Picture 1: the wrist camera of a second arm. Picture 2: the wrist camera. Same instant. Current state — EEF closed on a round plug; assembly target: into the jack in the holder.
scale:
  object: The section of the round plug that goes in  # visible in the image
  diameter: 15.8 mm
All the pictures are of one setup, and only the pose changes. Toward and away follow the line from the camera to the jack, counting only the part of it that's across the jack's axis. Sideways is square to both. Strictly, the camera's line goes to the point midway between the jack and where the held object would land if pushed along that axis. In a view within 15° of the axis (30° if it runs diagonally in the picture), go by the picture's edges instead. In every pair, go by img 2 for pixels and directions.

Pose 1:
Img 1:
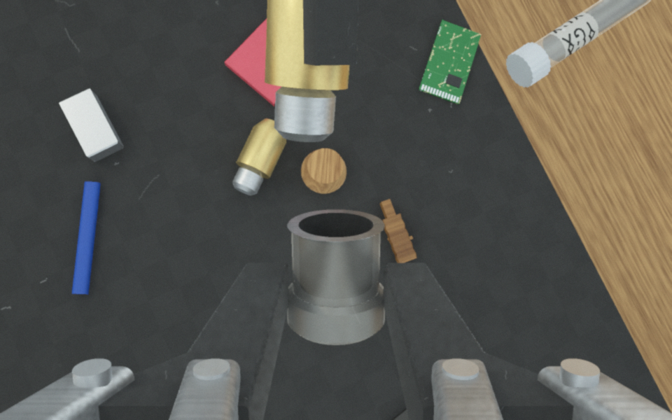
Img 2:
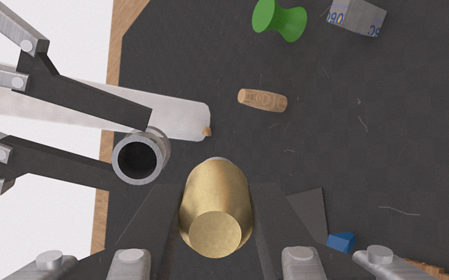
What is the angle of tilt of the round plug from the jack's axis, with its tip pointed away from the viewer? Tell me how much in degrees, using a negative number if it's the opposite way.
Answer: -4
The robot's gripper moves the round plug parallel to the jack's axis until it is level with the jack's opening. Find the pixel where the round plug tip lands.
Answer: (217, 165)
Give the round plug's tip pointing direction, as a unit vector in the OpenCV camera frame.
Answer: [0.00, -0.27, 0.96]

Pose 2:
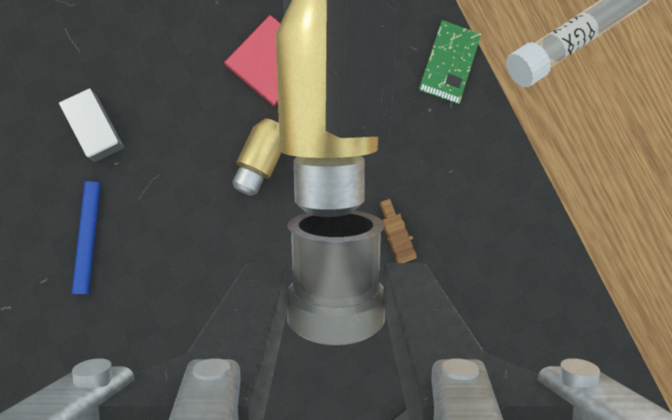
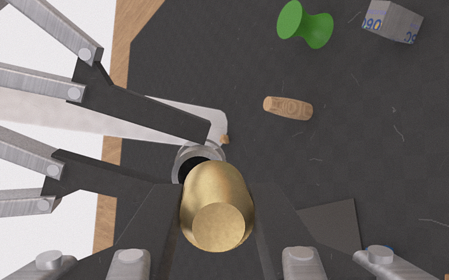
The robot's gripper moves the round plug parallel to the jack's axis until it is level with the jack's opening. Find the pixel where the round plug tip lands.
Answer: (213, 177)
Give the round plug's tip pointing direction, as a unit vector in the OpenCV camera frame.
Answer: [-0.06, -0.18, 0.98]

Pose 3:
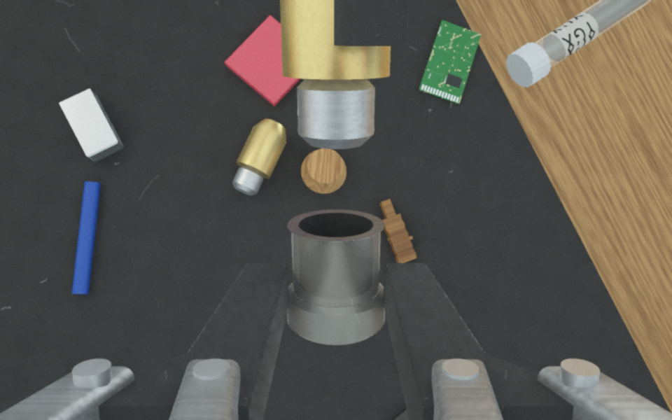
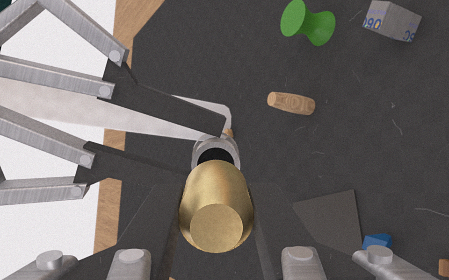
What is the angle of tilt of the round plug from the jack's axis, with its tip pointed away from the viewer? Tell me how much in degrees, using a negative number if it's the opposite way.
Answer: 0
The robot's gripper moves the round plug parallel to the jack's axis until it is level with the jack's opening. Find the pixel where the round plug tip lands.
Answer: (215, 165)
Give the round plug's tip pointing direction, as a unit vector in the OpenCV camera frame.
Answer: [-0.03, -0.19, 0.98]

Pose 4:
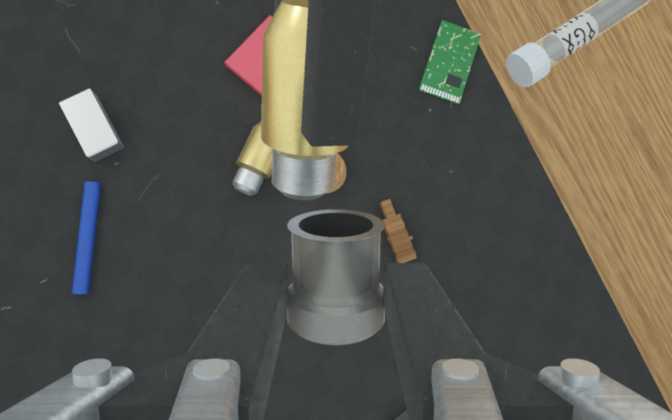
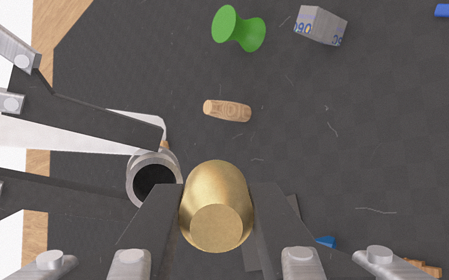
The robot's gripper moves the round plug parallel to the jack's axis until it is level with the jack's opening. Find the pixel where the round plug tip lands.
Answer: (215, 176)
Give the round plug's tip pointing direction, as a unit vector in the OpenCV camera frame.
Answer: [-0.03, -0.19, 0.98]

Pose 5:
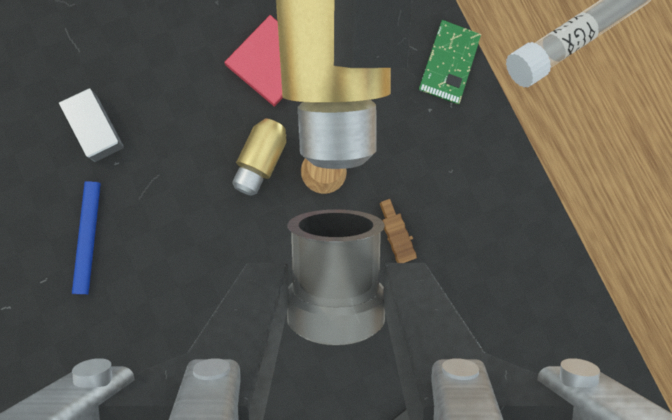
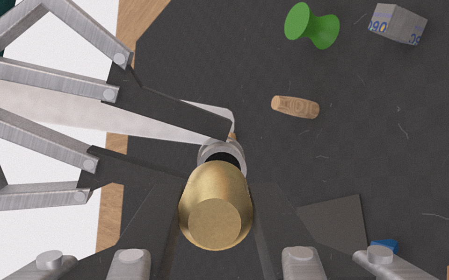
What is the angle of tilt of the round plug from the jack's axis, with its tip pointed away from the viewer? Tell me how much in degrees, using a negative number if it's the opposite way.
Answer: 2
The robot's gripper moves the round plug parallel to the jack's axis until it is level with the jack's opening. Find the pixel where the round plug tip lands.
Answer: (217, 170)
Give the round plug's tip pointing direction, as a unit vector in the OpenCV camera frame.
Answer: [0.00, -0.14, 0.99]

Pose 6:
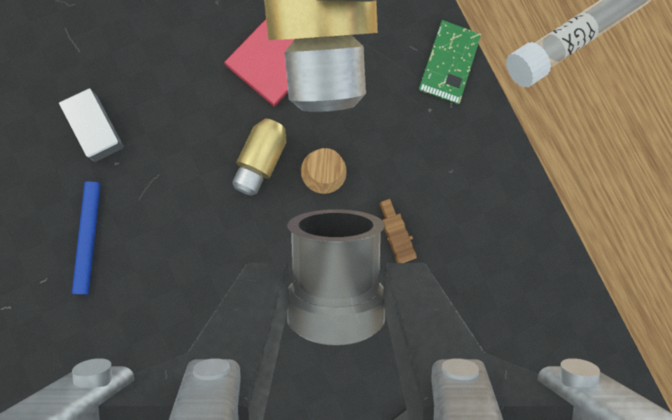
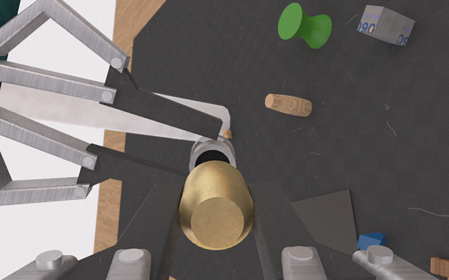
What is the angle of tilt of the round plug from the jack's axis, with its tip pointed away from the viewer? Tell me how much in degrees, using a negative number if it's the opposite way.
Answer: 4
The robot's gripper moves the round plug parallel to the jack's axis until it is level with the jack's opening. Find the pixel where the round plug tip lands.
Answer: (214, 164)
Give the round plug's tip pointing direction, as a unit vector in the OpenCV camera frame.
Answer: [-0.05, -0.13, 0.99]
